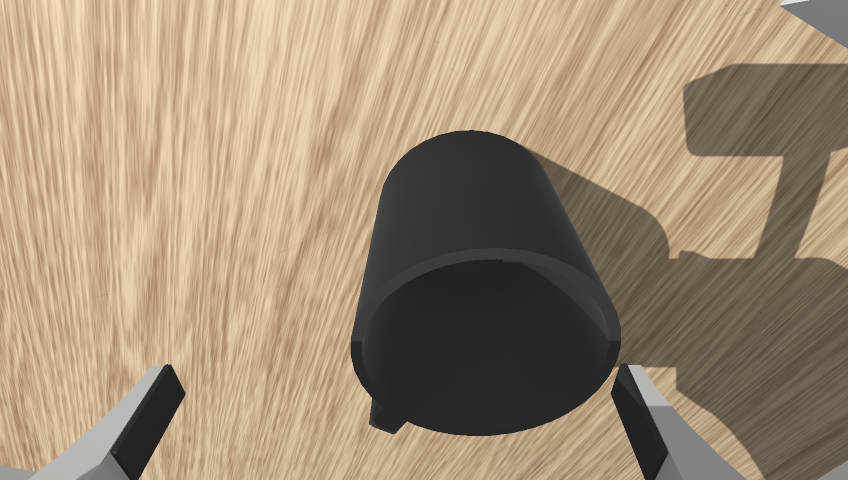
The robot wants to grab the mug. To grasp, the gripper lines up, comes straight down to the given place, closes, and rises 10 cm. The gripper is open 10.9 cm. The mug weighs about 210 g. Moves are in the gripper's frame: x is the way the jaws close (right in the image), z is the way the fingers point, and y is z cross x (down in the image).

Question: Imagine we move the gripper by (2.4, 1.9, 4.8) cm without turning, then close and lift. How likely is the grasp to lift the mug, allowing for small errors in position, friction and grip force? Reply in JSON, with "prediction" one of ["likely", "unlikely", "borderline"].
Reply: {"prediction": "likely"}

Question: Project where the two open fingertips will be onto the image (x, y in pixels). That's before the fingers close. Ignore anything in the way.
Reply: (323, 307) and (623, 305)
